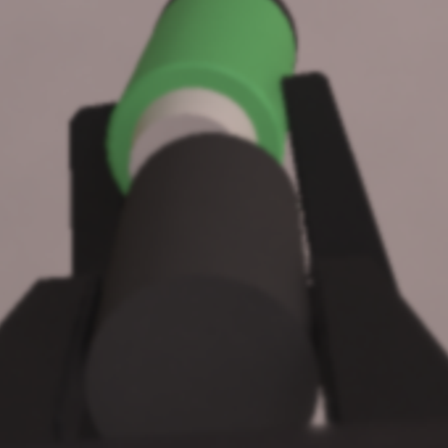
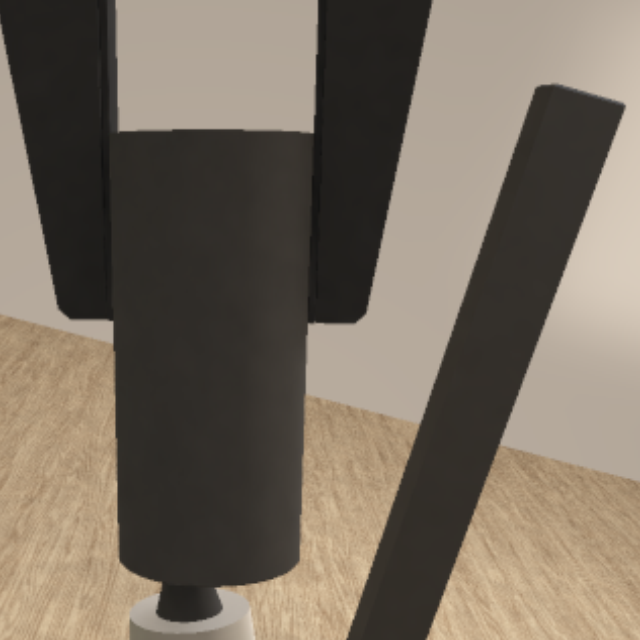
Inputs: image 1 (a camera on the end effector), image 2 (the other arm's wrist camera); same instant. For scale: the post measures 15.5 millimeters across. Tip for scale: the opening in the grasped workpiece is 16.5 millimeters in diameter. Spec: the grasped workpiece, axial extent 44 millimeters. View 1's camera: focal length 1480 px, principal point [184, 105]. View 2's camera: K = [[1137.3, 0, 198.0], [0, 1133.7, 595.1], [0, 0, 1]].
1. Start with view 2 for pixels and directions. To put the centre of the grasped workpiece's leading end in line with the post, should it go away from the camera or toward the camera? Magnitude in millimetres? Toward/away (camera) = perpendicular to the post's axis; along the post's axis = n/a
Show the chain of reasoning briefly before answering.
View 2: leading end at [209, 558], post at [186, 566]
View 1: leading end at [211, 215], post at [183, 185]
Let g be the gap along the axis, d the offset away from view 2's camera, and s the offset to the right in view 2
s ≈ 2.7 mm
In view 2 it looks 0.7 mm out along the axis: 0.94 g + 0.34 d = 0.7
In view 1 it looks 2.3 mm out along the axis: 0.36 g - 0.82 d - 0.45 s = 2.3
Solving: g = 2.0 mm, d = -3.4 mm
Final answer: Away, 3.4 mm
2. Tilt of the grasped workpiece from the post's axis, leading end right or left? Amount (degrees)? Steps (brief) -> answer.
Leading end at [209, 558]
30 mm back along its center line: [210, 278]
If it were straight, that would be at [189, 279]
The difference has a component of 21.3 px right
At about 9.87 px/mm, that's 21.3 / 9.87 = 2.2 mm
Its tail end leans asin(2.2 / 30) = 4° that way, so its leading end points left
Final answer: Left, 4°
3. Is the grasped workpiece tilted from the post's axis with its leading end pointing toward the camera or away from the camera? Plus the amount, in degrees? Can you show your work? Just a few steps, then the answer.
Leading end at [209, 558]
30 mm back along its center line: [210, 278]
If it were straight, that would be at [189, 279]
The difference has a component of 0.7 px away from the camera
At about 1.02 px/mm, that's 0.7 / 1.02 = 0.7 mm
Its tail end leans asin(0.7 / 30) = 1° that way, so its leading end points toward the camera
Final answer: Toward, 1°
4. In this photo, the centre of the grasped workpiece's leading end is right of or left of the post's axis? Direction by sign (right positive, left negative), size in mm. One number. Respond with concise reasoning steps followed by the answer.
Leading end at [209, 558], post at [186, 566]
Gap along the axis ≈ 2.0 mm
Pushed straight on, it lands at [210, 575]
Its miss has a component of 23.6 px right
Scale that way ≈ 8.88 px/mm
Offset = 23.6 / 8.88 = 2.7 mm
Final answer: +2.7
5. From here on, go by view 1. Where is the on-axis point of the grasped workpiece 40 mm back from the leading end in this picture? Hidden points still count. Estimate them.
[203, 366]
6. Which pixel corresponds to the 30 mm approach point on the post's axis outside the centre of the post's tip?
[151, 294]
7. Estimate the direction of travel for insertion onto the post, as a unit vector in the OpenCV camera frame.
[0.10, -0.29, 0.95]
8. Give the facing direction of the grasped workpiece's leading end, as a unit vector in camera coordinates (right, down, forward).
[0.04, -0.26, 0.97]
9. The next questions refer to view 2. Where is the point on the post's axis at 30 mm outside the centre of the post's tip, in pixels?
[164, 298]
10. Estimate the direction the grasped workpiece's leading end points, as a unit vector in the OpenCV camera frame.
[0.00, 0.94, 0.34]
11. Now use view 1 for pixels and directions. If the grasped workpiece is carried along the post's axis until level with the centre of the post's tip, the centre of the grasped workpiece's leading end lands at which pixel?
[213, 209]
